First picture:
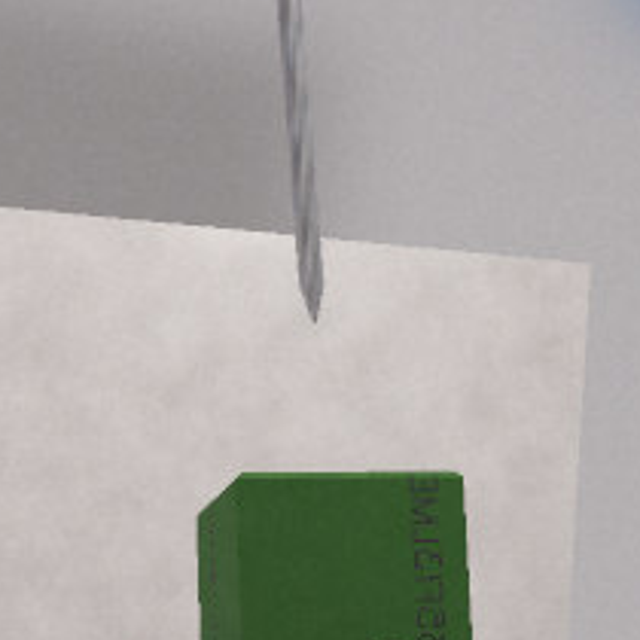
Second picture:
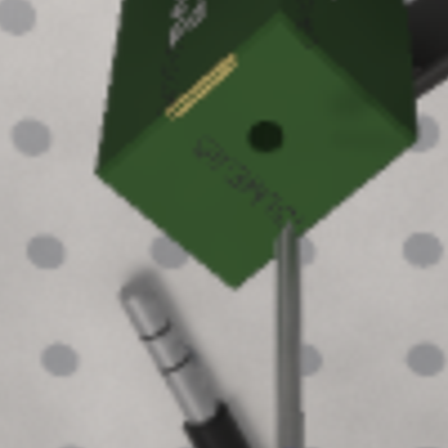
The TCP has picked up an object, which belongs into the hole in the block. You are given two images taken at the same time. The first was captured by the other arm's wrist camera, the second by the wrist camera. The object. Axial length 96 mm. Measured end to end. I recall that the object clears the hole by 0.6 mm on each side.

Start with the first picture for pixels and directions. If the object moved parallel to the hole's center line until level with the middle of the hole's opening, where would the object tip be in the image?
(321, 485)
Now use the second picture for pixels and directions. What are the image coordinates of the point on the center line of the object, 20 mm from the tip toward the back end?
(288, 350)
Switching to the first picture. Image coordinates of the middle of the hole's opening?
(337, 487)
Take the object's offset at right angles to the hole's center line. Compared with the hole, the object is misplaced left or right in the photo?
Left
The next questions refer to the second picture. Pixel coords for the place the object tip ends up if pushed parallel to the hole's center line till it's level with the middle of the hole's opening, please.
(288, 140)
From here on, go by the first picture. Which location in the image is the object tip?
(314, 323)
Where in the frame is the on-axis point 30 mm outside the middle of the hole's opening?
(323, 184)
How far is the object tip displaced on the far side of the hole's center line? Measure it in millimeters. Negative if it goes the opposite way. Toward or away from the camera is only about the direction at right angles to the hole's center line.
-1.8
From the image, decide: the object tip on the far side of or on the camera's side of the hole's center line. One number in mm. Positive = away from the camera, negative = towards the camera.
-1.8
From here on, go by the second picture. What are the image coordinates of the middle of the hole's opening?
(266, 137)
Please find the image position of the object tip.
(288, 222)
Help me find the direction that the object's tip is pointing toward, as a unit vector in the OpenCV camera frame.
[-0.02, -0.60, 0.80]
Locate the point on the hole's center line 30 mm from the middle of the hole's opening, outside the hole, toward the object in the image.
(261, 304)
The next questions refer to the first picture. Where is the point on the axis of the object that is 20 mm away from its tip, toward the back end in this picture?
(298, 123)
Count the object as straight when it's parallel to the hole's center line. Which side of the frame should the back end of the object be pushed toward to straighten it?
Right
